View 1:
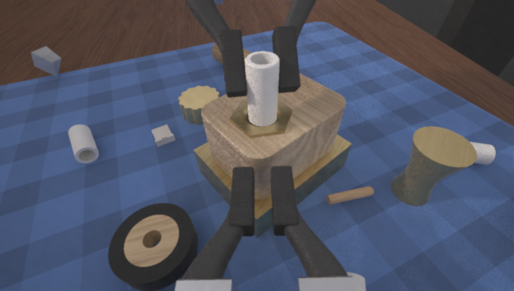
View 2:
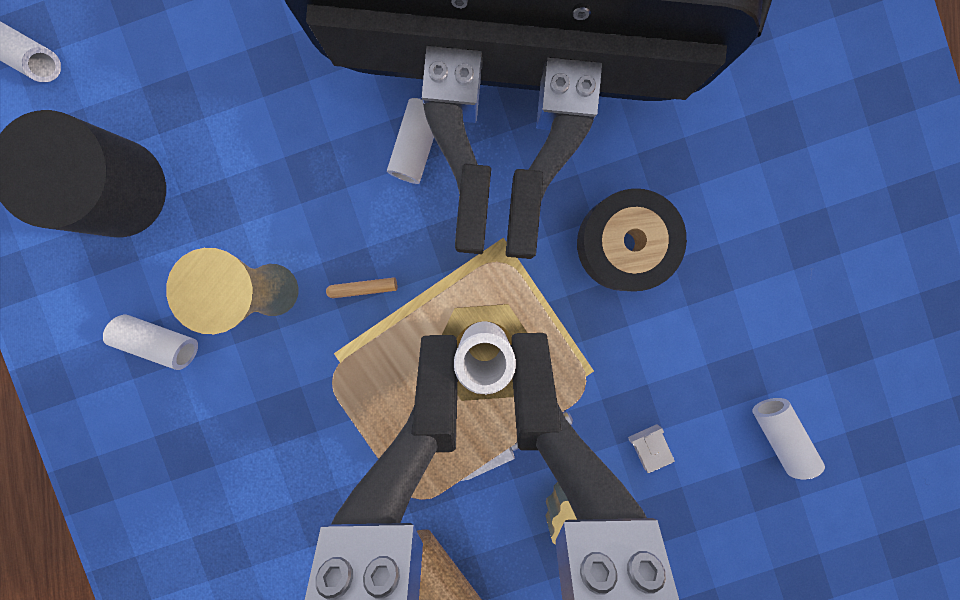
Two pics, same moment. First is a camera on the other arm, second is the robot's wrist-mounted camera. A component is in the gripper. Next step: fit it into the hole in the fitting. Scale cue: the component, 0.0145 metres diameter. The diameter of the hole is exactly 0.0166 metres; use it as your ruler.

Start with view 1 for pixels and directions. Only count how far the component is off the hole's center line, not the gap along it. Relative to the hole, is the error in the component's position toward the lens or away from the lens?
Toward the lens
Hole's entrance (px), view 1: (261, 114)
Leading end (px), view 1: (262, 116)
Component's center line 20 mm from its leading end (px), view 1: (262, 82)
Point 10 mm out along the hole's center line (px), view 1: (261, 98)
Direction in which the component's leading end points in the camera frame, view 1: [0.01, 0.69, 0.72]
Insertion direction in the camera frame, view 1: [0.01, 0.69, 0.72]
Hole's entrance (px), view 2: (484, 352)
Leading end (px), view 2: (484, 344)
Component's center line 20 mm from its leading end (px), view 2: (484, 355)
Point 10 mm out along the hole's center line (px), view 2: (485, 358)
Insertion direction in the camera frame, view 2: [0.01, -0.03, 1.00]
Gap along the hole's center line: 0.2 mm
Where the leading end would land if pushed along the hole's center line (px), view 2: (484, 344)
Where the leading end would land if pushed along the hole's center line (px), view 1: (262, 117)
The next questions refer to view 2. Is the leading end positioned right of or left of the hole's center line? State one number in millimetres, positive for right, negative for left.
-0.2
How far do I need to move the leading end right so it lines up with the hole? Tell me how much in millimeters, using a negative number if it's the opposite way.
0.2
